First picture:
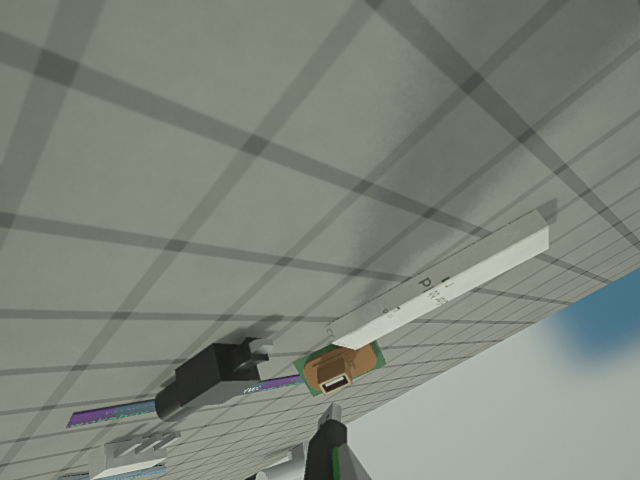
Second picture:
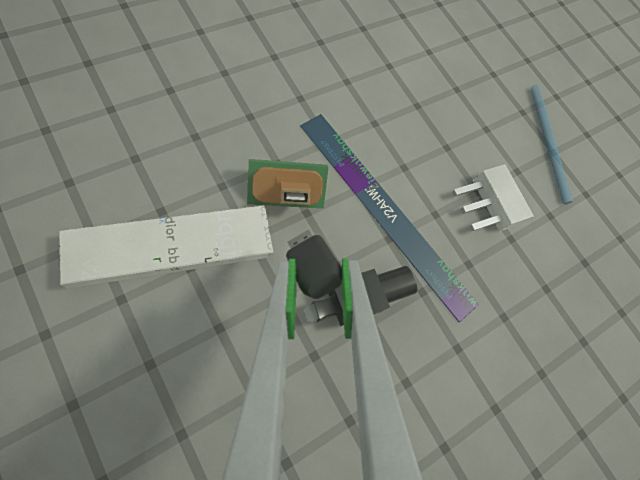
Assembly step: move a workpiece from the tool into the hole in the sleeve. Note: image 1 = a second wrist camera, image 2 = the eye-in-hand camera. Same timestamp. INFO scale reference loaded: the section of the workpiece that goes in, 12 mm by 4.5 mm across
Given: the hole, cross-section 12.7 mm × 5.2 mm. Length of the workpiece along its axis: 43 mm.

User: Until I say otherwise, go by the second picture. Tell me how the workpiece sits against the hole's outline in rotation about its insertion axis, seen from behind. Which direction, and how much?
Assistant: Counterclockwise, 33 degrees
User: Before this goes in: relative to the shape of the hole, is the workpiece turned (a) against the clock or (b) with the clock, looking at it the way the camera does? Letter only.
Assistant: a
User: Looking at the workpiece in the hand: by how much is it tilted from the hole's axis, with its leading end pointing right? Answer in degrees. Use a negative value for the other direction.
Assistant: -8
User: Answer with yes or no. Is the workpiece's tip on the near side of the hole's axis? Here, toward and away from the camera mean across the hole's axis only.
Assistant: no
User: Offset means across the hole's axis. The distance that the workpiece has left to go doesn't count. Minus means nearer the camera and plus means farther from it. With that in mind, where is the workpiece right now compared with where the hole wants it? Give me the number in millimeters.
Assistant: +9.3 mm
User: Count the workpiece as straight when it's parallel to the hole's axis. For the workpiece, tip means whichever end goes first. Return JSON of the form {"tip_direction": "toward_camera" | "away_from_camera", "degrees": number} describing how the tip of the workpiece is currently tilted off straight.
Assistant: {"tip_direction": "toward_camera", "degrees": 2}
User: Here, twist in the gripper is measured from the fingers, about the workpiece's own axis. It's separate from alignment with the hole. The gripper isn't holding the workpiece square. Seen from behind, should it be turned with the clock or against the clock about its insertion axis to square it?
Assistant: It should be turned with the clock.
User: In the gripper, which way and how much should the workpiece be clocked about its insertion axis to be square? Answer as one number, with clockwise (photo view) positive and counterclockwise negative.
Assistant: 26°
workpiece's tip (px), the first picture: (329, 413)
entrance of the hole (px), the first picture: (335, 384)
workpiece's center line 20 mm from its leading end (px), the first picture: (326, 452)
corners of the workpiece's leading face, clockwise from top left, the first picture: (332, 401), (342, 406), (327, 424), (317, 420)
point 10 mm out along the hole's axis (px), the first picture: (336, 396)
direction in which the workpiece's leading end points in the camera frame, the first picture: [0.09, -0.34, 0.94]
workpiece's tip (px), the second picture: (299, 238)
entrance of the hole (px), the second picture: (295, 197)
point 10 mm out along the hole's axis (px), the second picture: (297, 203)
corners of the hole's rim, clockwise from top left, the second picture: (284, 191), (308, 193), (307, 202), (283, 201)
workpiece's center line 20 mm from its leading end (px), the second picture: (310, 258)
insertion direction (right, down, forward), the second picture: [-0.13, -0.42, 0.90]
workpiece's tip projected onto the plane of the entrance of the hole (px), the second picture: (294, 214)
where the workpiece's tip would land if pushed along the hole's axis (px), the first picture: (326, 369)
